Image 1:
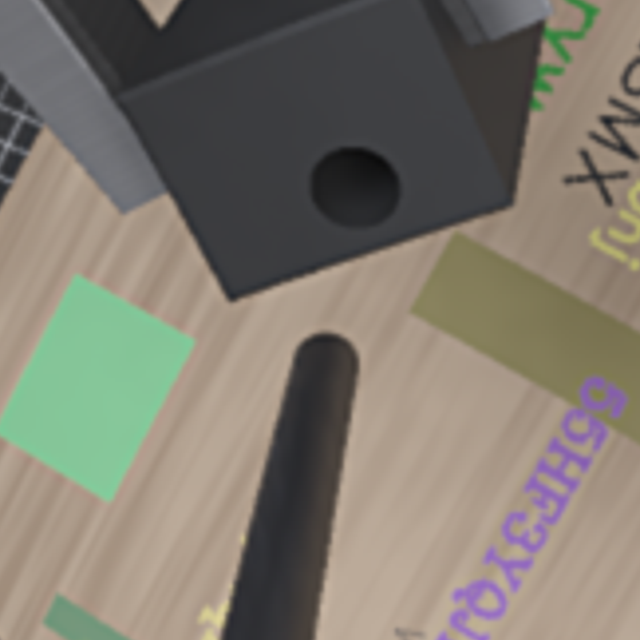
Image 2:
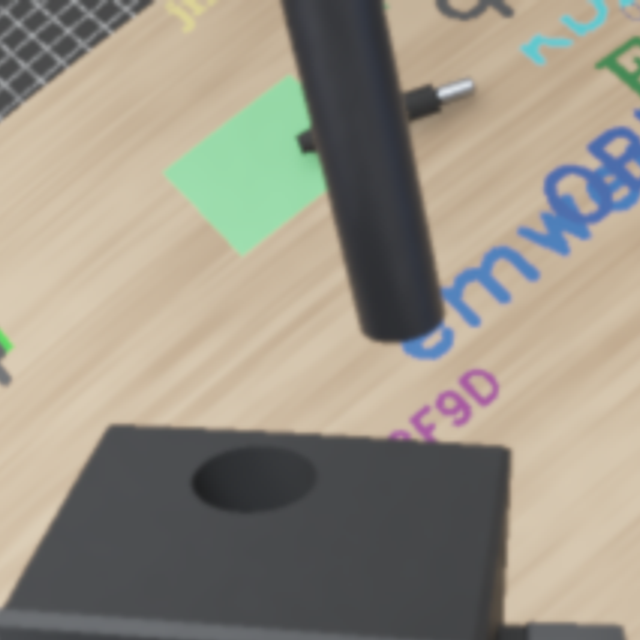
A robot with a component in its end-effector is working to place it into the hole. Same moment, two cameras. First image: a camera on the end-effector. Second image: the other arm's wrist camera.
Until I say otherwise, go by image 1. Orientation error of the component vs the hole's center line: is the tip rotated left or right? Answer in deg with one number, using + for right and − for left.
-1
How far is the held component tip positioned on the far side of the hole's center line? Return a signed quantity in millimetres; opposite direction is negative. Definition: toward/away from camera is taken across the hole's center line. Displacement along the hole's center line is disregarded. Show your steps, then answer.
Image 1: tip at (326, 363), hole at (354, 188)
Image 2: tip at (402, 318), hole at (254, 478)
Let g be the gap along the axis, d the offset away from image 1's camera, and s the offset to the right in image 1
s ≈ 3.4 mm
In image 1 it looks 22.3 mm out along the axis: 0.45 g + 0.89 d - 0.01 s = 22.3
In image 2 it looks 14.5 mm out along the axis: 0.85 g + 0.3 d + 0.43 s = 14.5
Solving: g = 7.9 mm, d = 21.1 mm
So: 21.1
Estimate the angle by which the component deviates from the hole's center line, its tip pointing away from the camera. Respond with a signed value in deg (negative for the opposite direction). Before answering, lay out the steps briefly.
If it were straight, the component would be seen about 32° from end-on
It's seen about 20° from end-on
Its rear end leans 32 - 20 = 12° closer to the camera, so its tip points farther from the camera
So: 12
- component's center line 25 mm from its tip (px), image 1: (310, 436)
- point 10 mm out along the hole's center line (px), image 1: (342, 223)
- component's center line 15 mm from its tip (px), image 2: (373, 185)
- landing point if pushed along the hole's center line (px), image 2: (402, 390)
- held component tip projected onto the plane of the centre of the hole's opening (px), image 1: (335, 333)
